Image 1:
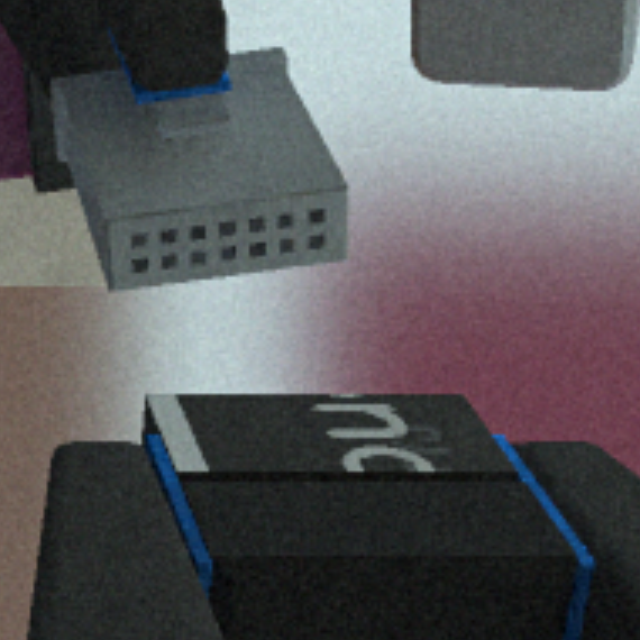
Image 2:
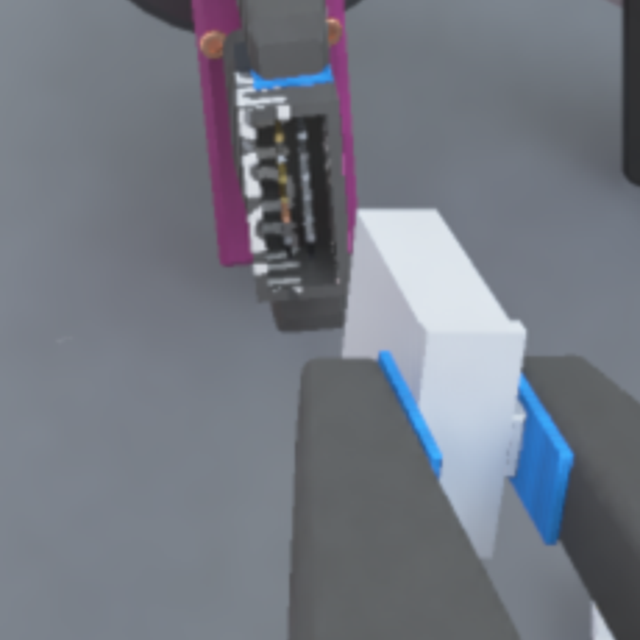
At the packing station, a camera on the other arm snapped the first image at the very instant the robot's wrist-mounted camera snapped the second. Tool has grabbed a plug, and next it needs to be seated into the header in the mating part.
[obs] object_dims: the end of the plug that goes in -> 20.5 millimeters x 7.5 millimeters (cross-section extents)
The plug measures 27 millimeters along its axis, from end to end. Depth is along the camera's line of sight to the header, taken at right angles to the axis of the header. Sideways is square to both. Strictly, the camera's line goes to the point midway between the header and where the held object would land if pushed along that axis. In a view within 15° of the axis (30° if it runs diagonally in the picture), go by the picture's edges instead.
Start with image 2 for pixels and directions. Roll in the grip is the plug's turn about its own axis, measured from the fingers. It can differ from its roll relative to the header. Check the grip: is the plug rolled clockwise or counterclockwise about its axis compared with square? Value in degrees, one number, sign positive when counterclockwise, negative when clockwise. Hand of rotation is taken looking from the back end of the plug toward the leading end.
0
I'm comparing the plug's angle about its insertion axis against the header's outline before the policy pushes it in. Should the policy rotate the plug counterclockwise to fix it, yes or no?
Yes.
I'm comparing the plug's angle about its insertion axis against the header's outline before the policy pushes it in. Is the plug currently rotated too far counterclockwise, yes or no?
No.
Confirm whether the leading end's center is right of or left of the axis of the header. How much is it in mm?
Right, 6.9 mm
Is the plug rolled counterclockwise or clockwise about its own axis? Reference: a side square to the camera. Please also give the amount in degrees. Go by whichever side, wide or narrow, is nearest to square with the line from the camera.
Clockwise, 30°
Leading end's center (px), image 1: x=227, y=241
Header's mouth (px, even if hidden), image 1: x=296, y=457
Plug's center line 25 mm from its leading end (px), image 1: x=171, y=108
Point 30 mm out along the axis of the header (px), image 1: x=210, y=293
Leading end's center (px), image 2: x=384, y=305
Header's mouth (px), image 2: x=297, y=204
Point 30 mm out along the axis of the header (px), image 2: x=316, y=331
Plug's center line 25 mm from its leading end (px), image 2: x=455, y=438
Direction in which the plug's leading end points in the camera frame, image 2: [-0.01, -0.42, 0.91]
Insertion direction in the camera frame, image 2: [0.11, -0.43, 0.89]
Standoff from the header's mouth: 25.5 mm
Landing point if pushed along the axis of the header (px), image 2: x=360, y=199
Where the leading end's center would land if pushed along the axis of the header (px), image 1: x=305, y=376
